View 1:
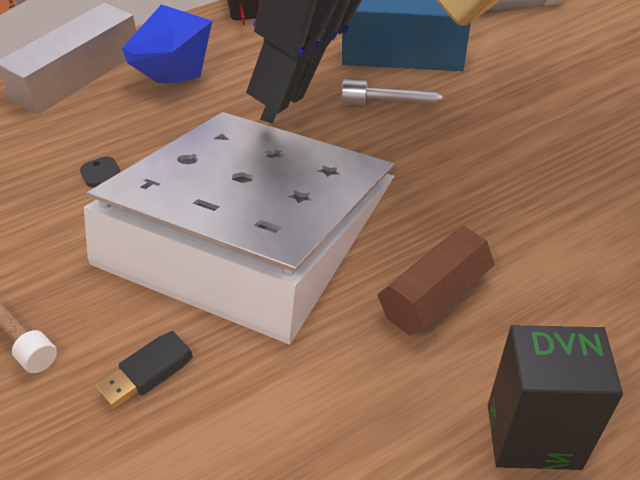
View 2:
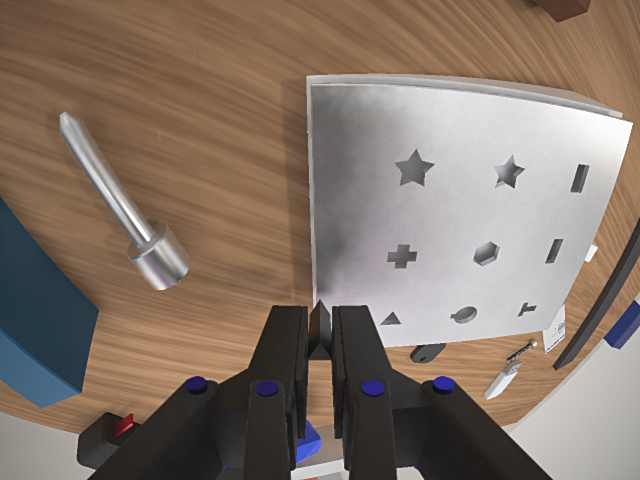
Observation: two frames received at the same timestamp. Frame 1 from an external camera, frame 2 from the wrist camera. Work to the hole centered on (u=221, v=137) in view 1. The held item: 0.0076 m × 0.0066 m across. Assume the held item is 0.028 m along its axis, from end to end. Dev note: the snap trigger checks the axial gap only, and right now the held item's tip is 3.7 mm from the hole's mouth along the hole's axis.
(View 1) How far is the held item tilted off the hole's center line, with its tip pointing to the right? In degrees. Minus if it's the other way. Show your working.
Tip at [266, 119]
10 mm back along its center line: [272, 105]
If it were straight, that would be at [267, 102]
The difference has a component of 4.9 px to the right
At about 1.81 px/mm, that's 4.9 / 1.81 = 2.7 mm
Its rear end leans asin(2.7 / 10) = 16° that way, so its tip points to the left
Answer: -16

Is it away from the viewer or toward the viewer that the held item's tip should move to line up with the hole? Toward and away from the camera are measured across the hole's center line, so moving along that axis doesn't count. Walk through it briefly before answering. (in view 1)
View 1: tip at [266, 119], hole at [221, 137]
View 2: tip at [319, 309], hole at [391, 320]
Let g be the gap along the axis, d the offset away from view 1's camera, and s the offset to the right in view 1
s ≈ 23.9 mm
In view 1 it looks 11.3 mm out along the axis: 0.9 g + 0.43 d - 0.01 s = 11.3
In view 2 it looks -24.4 mm across the axis (right is positive): -0.97 d - 0.24 s = -24.4
Solving: g = 3.6 mm, d = 19.2 mm
Answer: Toward

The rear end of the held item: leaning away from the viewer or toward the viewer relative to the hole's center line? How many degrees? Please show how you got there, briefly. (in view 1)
Tip at [266, 119]
10 mm back along its center line: [272, 105]
If it were straight, that would be at [267, 102]
The difference has a component of 1.0 px toward the viewer
At about 0.7 px/mm, that's 1.0 / 0.7 = 1.4 mm
Its rear end leans asin(1.4 / 10) = 8° that way, so its tip points away from the viewer
Answer: 8 degrees toward
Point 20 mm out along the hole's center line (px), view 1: [222, 102]
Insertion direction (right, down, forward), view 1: [-0.10, 0.84, 0.54]
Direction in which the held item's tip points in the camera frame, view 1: [-0.38, 0.71, 0.60]
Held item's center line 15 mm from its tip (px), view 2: [319, 330]
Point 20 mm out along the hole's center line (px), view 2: [399, 360]
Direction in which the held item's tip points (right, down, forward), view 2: [0.00, -0.29, 0.96]
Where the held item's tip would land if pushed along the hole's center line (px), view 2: [319, 302]
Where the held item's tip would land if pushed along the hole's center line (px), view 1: [265, 125]

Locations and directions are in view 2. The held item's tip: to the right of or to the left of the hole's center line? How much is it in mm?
26.5 mm left

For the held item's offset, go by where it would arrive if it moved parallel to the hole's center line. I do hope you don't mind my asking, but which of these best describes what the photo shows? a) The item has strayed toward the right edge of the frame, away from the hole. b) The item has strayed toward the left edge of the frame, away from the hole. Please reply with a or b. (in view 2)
b
